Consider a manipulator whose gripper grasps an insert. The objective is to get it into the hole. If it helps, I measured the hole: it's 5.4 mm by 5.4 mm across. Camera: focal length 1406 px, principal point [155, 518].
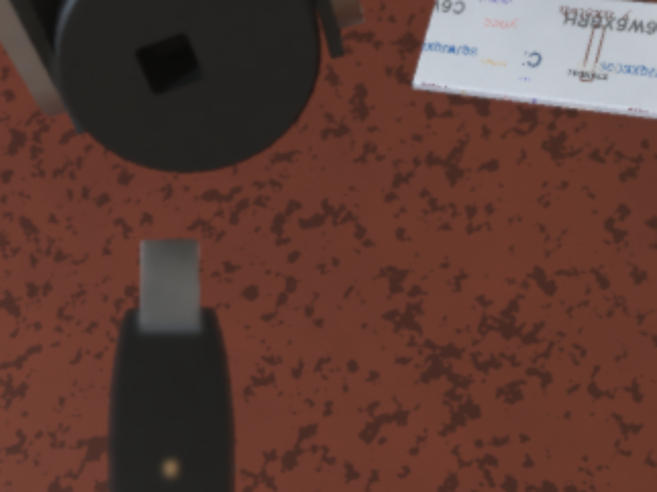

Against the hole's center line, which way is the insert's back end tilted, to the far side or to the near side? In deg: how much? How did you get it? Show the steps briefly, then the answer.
Leading end at [169, 260]
20 mm back along its center line: [171, 433]
If it were straight, that would be at [171, 428]
The difference has a component of 4.7 px to the far side
At about 9.5 px/mm, that's 4.7 / 9.5 = 0.5 mm
Its back end leans asin(0.5 / 20) = 1° that way, so its leading end points to the near side
Answer: Far side, 1 deg
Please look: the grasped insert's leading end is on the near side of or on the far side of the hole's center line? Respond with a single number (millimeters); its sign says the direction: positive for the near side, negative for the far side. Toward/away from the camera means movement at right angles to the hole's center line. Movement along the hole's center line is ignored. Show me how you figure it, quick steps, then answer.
Leading end at [169, 260], hole at [169, 64]
Gap along the axis ≈ 28.3 mm
Pushed straight in, it lands at [167, 78]
Its miss has a component of 13.6 px to the far side
Scale that way ≈ 9.29 px/mm
Offset = 13.6 / 9.29 = 1.5 mm
Answer: -1.5
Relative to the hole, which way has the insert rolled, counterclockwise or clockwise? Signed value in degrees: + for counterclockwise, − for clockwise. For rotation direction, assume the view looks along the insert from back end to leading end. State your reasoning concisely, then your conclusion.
Across its leading end, its midline runs from [141, 260] to [198, 260]
Matched to the hole, that would run from [143, 268] to [196, 252]
So it's rolled about 21° clockwise
Answer: -21
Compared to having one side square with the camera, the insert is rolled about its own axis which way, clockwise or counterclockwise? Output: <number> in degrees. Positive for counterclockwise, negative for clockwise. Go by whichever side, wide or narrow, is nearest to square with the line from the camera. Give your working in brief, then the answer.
Across its leading end, its midline runs from [141, 260] to [198, 260]
Square to the camera, that would run from [141, 260] to [198, 260]
So it's rolled about 0°
Answer: 0
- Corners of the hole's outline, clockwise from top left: [133, 50], [185, 31], [205, 78], [154, 96]
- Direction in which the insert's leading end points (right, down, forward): [0.00, -0.76, 0.64]
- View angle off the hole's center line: 31 deg
